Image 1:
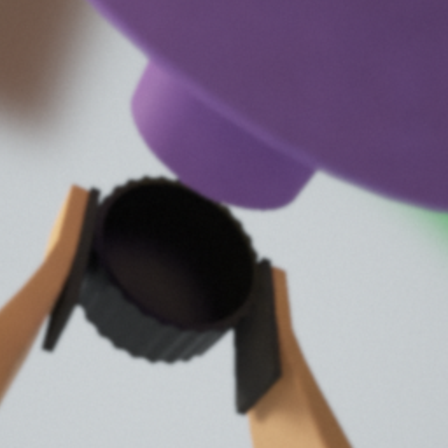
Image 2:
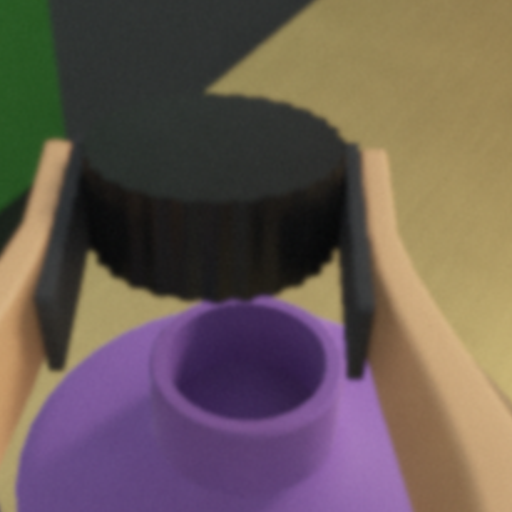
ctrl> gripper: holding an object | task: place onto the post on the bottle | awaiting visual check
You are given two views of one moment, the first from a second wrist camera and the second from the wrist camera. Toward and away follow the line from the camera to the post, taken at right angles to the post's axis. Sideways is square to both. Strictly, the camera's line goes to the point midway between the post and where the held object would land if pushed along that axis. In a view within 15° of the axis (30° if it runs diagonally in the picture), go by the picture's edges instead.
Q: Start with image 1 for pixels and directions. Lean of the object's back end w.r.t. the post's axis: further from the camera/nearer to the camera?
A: further
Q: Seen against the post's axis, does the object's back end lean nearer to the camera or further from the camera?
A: further
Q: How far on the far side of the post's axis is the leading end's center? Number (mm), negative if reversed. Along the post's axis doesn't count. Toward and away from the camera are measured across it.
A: 1.9
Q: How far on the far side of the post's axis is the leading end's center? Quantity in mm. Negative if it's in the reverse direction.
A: 1.9
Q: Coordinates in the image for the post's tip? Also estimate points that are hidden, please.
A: [218, 142]
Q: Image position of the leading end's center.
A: [181, 250]
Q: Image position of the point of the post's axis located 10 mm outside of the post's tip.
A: [190, 187]
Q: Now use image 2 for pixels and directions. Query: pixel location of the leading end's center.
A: [214, 234]
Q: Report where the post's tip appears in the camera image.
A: [246, 358]
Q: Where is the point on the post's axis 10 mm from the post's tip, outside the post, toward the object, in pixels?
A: [247, 311]
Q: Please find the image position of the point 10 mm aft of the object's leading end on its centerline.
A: [214, 169]
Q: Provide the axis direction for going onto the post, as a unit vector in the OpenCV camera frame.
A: [-0.01, 0.75, 0.67]
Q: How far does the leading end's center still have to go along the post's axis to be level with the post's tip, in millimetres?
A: 24.1 mm
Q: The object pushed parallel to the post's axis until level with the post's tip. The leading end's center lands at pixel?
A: [214, 355]
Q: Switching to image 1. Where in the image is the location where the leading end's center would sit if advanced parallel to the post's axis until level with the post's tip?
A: [245, 153]
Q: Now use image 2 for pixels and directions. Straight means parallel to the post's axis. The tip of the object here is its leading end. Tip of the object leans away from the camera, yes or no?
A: No
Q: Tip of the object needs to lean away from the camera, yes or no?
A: Yes
